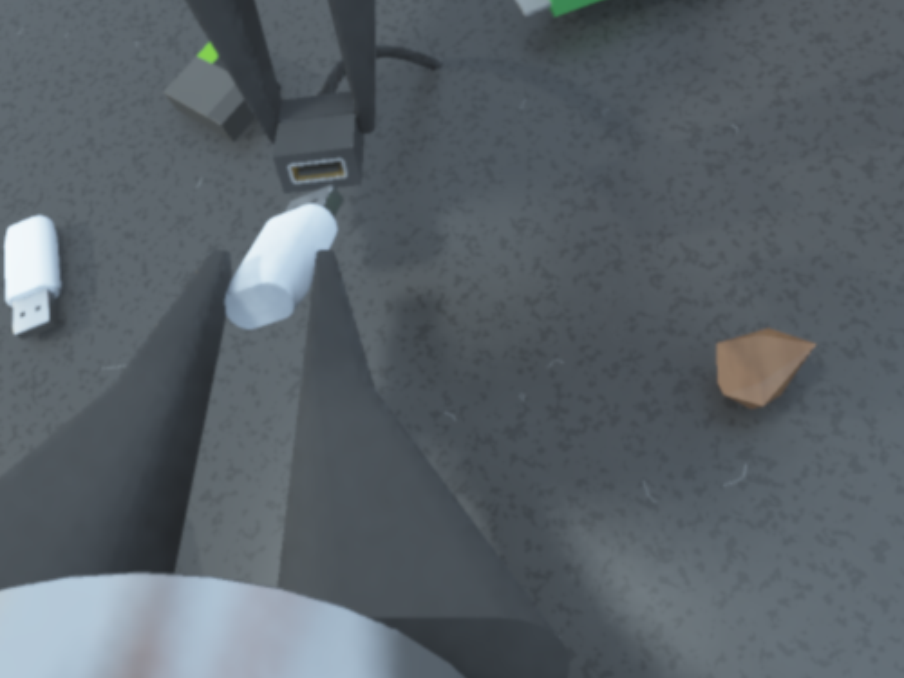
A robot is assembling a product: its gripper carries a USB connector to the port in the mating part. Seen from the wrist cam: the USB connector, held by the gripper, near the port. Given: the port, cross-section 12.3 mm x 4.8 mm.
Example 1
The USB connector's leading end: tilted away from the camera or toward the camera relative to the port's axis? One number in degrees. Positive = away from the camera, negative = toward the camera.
+10
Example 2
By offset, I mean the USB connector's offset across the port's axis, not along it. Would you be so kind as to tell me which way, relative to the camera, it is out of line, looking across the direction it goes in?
Toward the camera
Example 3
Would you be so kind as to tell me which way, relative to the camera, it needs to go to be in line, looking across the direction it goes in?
Away from the camera
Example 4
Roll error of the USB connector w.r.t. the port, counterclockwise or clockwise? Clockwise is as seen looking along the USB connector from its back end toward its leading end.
Counterclockwise
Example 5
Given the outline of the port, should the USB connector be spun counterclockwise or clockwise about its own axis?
Clockwise
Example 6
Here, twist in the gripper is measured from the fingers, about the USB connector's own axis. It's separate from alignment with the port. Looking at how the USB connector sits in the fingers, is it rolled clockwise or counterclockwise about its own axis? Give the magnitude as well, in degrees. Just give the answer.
Counterclockwise, 30°
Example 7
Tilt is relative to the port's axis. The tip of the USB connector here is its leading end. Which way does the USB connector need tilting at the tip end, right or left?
Left
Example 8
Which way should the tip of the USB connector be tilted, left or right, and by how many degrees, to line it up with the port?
Left, 13 degrees
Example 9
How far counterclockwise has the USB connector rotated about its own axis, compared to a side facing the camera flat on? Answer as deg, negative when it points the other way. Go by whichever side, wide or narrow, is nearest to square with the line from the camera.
-34
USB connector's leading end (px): (317, 200)
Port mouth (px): (317, 171)
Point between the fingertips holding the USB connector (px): (274, 266)
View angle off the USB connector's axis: 35°
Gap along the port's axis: 12.1 mm
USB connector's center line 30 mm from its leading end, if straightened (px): (306, 301)
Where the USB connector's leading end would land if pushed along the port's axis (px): (320, 165)
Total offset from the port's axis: 1.8 mm
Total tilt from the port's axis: 16°
